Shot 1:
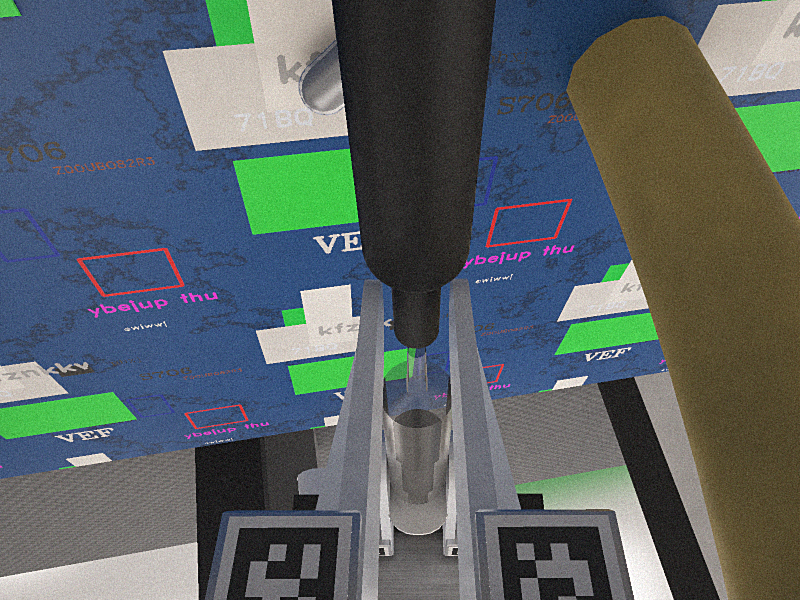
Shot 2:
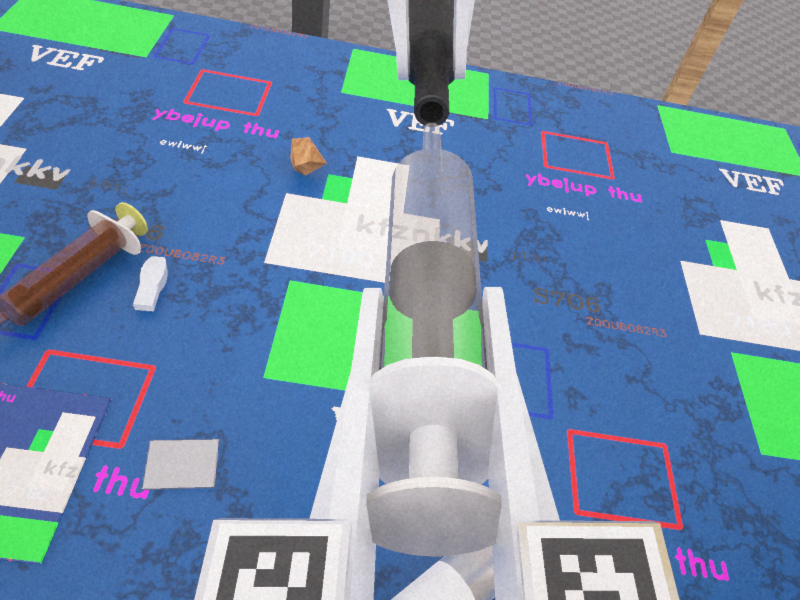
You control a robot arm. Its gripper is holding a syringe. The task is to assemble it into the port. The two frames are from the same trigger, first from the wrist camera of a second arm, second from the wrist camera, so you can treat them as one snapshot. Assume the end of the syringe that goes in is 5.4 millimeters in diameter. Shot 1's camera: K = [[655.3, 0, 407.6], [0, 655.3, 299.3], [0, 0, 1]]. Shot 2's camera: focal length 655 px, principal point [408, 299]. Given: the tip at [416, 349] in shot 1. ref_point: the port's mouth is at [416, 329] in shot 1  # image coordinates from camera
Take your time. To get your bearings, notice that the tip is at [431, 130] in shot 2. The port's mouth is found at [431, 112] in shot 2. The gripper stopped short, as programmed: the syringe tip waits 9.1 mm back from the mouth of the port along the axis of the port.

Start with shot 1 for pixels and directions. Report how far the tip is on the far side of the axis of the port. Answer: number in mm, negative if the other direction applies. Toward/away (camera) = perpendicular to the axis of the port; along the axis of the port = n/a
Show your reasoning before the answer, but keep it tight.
Shot 1: tip at [416, 349], port at [416, 329]
Shot 2: tip at [431, 130], port at [431, 112]
Let g be the gap along the axis, d the offset away from shot 1's camera, and s the offset to the right in shot 1
s ≈ 0.0 mm
In shot 1 it looks 4.6 mm out along the axis: 0.5 g - 0.86 d = 4.6
In shot 2 it looks 4.6 mm out along the axis: 0.51 g + 0.86 d = 4.6
Solving: g = 9.1 mm, d = -0.1 mm
So: -0.1
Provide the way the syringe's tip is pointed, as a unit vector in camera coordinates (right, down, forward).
[-0.01, -0.54, -0.84]
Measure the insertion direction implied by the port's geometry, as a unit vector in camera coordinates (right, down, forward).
[-0.01, -0.54, -0.84]
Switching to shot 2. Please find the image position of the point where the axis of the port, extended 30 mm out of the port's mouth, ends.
[432, 177]
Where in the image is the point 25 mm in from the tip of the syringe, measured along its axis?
[432, 187]
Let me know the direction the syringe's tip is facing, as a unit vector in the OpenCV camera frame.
[0.02, -0.72, 0.69]
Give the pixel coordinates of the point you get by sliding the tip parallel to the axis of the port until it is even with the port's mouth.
[431, 112]
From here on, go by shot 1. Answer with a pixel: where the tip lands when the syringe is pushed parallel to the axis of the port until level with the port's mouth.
[416, 329]
